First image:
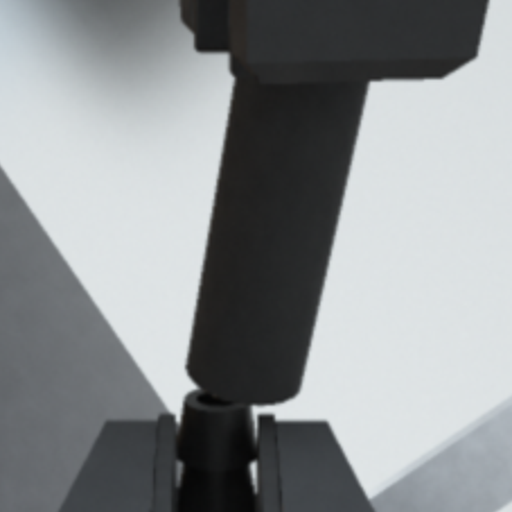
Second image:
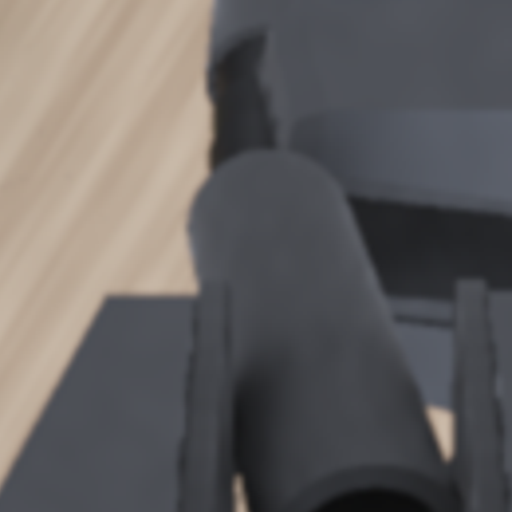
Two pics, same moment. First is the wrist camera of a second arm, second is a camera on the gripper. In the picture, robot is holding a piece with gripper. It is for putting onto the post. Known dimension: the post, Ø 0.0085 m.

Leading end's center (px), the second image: (267, 225)
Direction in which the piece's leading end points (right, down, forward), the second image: [-0.16, -0.46, 0.87]
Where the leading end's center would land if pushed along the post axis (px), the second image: (268, 210)
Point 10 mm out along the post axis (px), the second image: (254, 313)
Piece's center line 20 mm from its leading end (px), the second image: (303, 343)
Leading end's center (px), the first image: (243, 378)
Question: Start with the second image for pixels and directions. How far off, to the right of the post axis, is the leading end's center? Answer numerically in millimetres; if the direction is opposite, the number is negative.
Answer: +0.6
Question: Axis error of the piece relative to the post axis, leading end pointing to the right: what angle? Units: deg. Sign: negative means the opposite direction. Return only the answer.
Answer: -7
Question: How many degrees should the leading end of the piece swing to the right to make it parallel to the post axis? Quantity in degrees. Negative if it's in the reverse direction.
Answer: +7
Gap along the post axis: 2.2 mm
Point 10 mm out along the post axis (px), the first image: (218, 299)
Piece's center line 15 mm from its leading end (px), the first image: (271, 232)
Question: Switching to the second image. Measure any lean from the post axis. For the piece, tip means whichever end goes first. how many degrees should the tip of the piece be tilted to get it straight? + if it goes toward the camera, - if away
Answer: +8°
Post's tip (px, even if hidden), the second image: (258, 240)
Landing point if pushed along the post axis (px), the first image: (242, 399)
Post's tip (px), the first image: (217, 398)
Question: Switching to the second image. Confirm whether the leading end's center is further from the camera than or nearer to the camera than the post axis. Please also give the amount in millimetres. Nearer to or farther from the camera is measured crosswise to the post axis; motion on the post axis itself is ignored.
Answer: 2.4 mm nearer
